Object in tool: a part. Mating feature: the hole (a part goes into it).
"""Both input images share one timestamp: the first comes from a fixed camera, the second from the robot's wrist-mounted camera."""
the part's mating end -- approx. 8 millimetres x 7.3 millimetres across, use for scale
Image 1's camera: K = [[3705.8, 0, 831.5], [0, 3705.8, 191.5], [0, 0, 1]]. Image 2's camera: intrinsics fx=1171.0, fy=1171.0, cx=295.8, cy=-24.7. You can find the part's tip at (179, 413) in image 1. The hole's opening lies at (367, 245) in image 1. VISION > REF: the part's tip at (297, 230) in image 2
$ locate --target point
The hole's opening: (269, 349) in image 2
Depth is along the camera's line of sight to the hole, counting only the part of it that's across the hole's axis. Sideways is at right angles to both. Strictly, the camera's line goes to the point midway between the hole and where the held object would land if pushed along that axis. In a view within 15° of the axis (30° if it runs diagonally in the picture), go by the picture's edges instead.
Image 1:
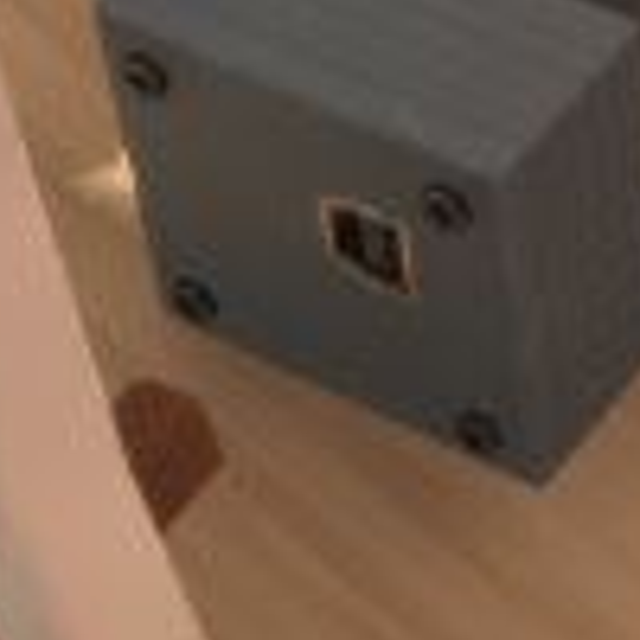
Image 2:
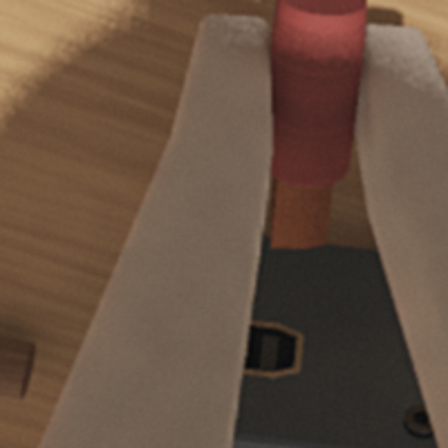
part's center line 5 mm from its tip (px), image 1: (141, 457)
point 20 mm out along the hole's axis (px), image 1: (223, 400)
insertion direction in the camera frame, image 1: [0.52, -0.62, 0.59]
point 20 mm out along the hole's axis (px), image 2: (280, 245)
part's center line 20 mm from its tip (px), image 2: (311, 103)
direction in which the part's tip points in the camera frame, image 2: [-0.08, 0.90, 0.43]
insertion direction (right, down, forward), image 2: [-0.08, 0.86, 0.49]
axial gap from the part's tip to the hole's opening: 23.0 mm
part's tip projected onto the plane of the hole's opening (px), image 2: (284, 352)
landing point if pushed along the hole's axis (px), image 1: (346, 235)

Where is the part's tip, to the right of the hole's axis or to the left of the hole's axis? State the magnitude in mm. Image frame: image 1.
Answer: left, 1.9 mm

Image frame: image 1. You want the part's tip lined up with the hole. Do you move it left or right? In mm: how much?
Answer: right, 1.9 mm

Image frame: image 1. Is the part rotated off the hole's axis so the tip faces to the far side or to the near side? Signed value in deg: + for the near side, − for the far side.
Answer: 4

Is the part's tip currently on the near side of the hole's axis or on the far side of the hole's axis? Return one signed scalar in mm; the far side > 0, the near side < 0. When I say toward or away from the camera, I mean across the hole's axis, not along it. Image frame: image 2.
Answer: -0.2
